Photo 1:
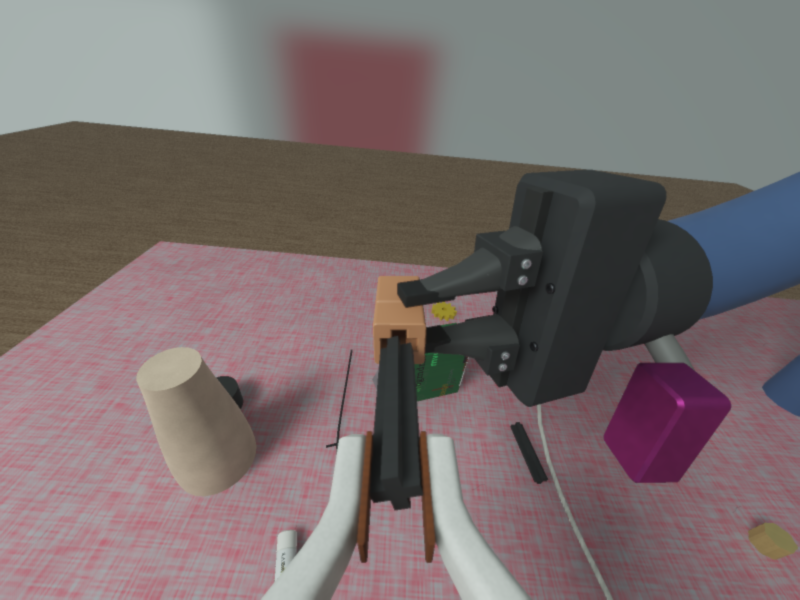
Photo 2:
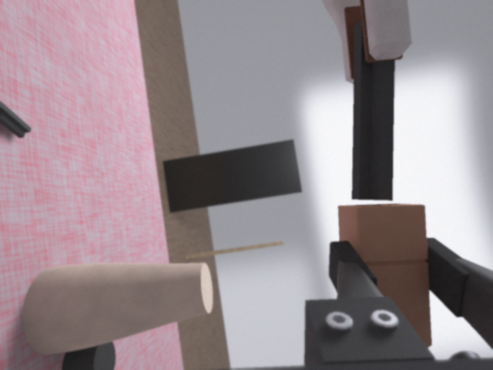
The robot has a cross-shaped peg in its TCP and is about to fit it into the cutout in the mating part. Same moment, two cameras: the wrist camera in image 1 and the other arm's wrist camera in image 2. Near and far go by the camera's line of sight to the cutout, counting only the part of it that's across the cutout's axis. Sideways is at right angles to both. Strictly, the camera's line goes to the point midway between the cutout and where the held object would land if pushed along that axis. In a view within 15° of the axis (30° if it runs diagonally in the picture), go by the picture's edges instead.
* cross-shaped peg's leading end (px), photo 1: [396, 349]
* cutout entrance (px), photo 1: [399, 345]
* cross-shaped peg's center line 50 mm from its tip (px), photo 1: [396, 454]
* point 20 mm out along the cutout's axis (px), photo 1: [399, 379]
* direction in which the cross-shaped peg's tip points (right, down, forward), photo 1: [0.00, -0.45, 0.89]
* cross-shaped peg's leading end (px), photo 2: [372, 200]
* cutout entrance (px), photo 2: [377, 204]
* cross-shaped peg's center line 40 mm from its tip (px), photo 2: [373, 86]
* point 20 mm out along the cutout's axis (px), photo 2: [374, 146]
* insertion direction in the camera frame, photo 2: [0.04, 1.00, -0.02]
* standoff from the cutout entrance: 0.001 m
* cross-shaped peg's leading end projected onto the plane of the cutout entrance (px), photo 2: [372, 204]
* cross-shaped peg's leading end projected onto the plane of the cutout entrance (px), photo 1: [396, 347]
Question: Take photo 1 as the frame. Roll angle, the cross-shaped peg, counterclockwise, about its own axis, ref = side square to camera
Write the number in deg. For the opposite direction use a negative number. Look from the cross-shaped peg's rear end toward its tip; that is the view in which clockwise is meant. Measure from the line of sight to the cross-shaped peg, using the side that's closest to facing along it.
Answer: 15
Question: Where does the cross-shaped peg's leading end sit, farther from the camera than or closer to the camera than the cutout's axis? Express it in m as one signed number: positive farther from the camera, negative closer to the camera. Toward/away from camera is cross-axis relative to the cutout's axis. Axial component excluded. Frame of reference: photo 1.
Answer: 0.001
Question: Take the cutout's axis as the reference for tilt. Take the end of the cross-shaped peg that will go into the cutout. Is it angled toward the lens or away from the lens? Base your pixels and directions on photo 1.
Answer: Away from the lens
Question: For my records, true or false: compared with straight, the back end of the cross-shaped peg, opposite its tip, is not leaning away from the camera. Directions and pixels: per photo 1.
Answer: True
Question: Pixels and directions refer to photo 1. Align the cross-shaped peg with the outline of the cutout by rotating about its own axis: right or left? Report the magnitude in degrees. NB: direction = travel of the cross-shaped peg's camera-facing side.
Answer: right, 15 deg
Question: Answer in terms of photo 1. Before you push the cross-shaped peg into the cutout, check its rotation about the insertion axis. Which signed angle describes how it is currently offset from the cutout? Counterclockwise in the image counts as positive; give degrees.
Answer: +15°
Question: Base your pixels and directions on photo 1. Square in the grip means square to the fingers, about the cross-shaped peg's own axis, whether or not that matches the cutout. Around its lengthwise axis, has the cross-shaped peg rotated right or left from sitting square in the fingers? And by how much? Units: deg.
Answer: left, 15 deg
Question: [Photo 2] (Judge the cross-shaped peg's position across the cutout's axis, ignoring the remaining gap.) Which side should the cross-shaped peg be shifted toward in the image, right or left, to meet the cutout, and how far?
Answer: Right, 2 mm
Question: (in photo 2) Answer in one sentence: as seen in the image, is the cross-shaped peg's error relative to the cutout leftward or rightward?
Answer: Its error is leftward.
